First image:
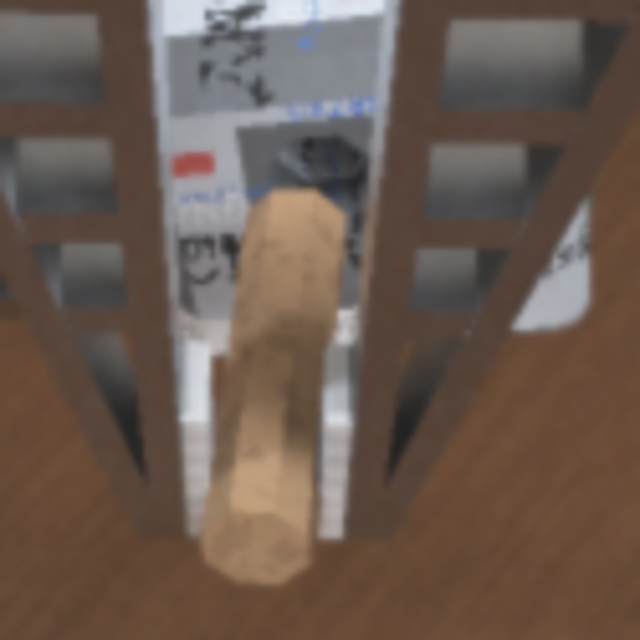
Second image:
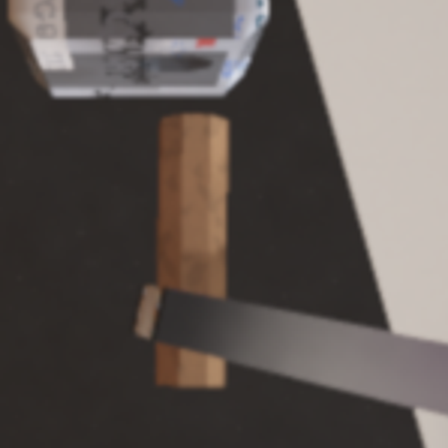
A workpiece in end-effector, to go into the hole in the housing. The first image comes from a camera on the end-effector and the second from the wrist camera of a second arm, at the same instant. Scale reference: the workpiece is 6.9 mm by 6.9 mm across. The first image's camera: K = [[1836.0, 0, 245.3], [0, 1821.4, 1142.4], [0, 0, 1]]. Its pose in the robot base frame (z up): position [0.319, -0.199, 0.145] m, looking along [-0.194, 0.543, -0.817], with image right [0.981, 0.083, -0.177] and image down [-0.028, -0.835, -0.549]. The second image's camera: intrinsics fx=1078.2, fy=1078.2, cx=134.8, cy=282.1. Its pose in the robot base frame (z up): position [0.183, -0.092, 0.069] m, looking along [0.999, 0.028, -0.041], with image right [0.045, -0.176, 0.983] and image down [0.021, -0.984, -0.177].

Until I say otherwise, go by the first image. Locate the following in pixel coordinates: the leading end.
[296, 230]
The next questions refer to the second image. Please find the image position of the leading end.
[193, 122]
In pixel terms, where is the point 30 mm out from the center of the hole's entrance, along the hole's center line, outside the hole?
[177, 340]
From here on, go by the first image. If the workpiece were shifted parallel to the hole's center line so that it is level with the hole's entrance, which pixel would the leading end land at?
[300, 165]
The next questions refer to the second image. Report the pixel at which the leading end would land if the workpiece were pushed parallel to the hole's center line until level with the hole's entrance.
[192, 61]
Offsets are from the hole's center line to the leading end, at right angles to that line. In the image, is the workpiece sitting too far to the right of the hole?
Yes
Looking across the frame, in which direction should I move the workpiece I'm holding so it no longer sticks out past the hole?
To the left.
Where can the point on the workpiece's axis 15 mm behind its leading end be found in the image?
[191, 261]
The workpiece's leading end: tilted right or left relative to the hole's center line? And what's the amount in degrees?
1° right
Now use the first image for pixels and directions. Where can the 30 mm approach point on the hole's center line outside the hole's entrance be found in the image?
[306, 502]
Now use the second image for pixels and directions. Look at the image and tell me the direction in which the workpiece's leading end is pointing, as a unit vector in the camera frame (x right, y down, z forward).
[0.02, -1.00, 0.08]
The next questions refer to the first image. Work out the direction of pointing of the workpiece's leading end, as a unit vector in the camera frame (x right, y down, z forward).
[0.11, -0.92, 0.37]
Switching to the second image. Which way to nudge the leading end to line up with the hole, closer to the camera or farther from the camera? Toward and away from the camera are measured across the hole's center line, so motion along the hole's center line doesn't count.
Farther
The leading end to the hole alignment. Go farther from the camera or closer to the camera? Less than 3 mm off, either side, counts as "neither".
neither
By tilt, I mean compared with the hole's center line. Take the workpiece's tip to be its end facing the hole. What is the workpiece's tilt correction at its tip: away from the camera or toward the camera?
The tip needs 3° toward the camera.
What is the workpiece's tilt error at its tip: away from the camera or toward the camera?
The tip is off by 3° away from the camera.
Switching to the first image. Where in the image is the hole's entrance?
[322, 185]
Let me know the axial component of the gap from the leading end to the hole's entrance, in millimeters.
6.6
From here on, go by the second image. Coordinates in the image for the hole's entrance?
[175, 64]
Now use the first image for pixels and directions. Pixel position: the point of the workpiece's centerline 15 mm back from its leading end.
[275, 393]
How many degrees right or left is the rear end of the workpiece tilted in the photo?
3° left.
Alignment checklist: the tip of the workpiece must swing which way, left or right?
left
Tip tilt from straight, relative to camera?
2° toward the camera.
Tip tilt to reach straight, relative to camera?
2° away from the camera.
